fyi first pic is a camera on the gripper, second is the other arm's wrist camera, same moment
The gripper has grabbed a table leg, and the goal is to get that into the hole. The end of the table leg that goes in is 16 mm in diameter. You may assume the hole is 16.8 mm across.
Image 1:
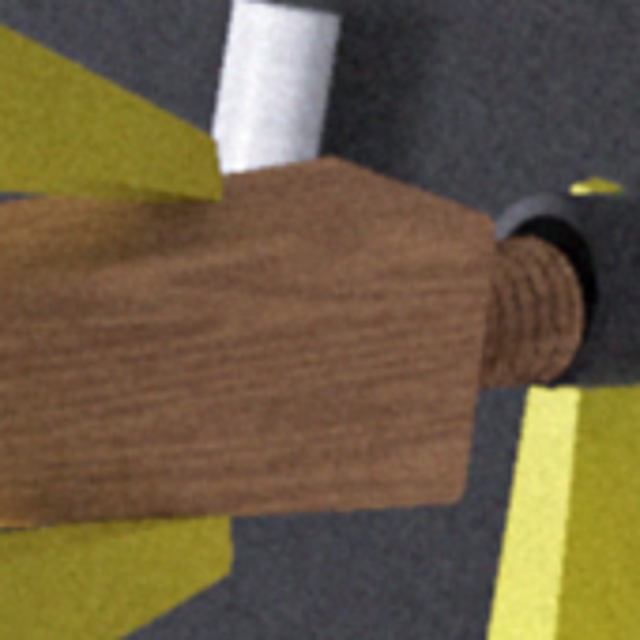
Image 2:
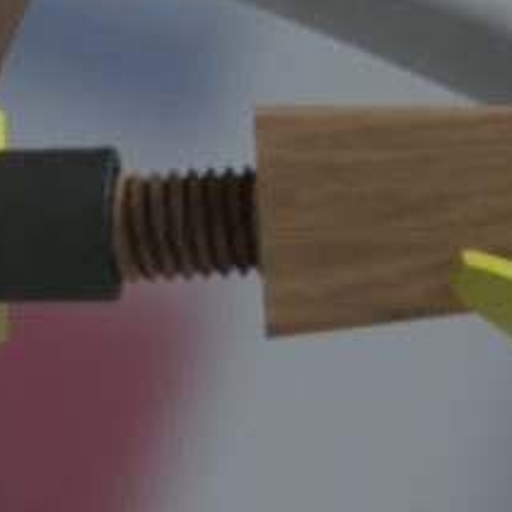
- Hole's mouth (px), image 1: [543, 290]
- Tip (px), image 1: [537, 309]
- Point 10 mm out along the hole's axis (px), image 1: [476, 290]
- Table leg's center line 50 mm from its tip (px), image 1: [138, 349]
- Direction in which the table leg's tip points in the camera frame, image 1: [0.82, -0.07, 0.56]
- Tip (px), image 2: [121, 228]
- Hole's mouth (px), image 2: [117, 224]
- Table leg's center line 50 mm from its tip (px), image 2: [485, 206]
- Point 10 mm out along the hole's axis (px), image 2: [189, 223]
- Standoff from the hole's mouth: 0.8 mm
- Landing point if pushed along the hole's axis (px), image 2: [116, 228]
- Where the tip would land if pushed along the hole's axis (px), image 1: [542, 309]

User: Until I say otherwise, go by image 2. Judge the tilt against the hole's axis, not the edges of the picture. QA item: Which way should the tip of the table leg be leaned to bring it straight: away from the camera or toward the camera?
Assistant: The tip should be leaned 5° toward the camera.

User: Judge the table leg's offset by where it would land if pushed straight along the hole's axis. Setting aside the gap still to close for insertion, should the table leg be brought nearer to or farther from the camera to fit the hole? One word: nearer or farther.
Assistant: farther

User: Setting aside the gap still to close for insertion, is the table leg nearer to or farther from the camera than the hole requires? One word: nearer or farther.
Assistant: nearer

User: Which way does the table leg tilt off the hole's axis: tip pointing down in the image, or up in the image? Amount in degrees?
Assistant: Down, 2 degrees

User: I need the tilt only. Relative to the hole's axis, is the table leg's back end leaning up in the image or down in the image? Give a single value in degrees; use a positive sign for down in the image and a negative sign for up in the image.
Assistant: -2

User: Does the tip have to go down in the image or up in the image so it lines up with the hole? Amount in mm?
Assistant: Up, 0.5 mm
